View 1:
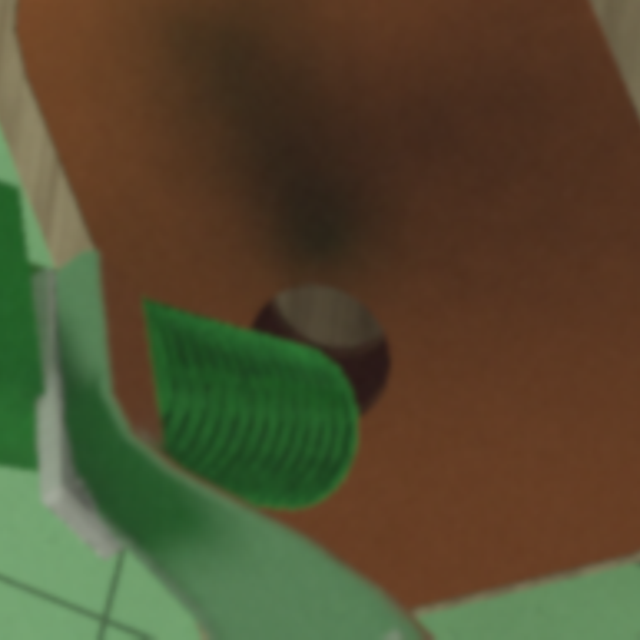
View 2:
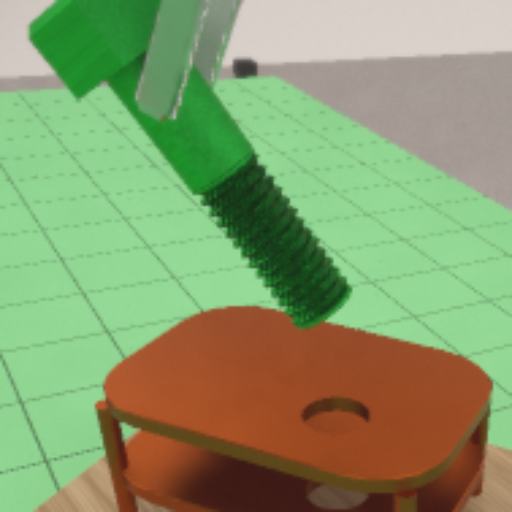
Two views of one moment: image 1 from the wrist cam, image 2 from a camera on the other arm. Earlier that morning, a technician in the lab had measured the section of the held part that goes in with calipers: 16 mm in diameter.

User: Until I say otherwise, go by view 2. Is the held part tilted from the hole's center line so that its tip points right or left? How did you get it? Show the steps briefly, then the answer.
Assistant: Tip at [324, 308]
50 mm back along its center line: [171, 101]
If it were straight, that would be at [317, 63]
The difference has a component of 150.2 px left
At about 5.4 px/mm, that's 150.2 / 5.4 = 27.8 mm
Its rear end leans asin(27.8 / 50) = 34° that way, so its tip points right
=> Right
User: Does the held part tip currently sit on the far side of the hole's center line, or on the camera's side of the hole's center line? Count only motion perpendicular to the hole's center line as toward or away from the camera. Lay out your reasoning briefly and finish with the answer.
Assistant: View 2: tip at [324, 308], hole at [336, 415]
View 1: tip at [289, 426], hole at [317, 356]
Let g be the gap along the axis, d the offset away from view 2's camera, and s the offset to the right in view 2
s ≈ -1.9 mm
In view 2 it looks 23.9 mm out along the axis: 0.84 g + 0.54 d = 23.9
In view 1 it looks 7.3 mm out along the axis: 0.35 g - 0.84 d + 0.41 s = 7.3
Solving: g = 27.3 mm, d = 1.8 mm
=> Far side
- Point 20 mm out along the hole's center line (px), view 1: [300, 423]
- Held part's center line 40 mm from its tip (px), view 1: [52, 371]
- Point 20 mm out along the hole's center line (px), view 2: [334, 341]
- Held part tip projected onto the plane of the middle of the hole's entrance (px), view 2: [327, 411]
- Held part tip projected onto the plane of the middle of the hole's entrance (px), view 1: [314, 334]
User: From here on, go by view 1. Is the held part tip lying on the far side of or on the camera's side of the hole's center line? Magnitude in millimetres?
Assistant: Camera's side, 2.4 mm
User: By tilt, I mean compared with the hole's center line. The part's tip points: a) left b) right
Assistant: b
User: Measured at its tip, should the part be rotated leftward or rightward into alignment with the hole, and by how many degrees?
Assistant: Leftward, 28°
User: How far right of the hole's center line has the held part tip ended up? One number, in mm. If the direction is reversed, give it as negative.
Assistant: -1.0
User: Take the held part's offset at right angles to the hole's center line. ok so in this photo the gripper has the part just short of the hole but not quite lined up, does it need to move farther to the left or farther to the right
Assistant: farther to the right
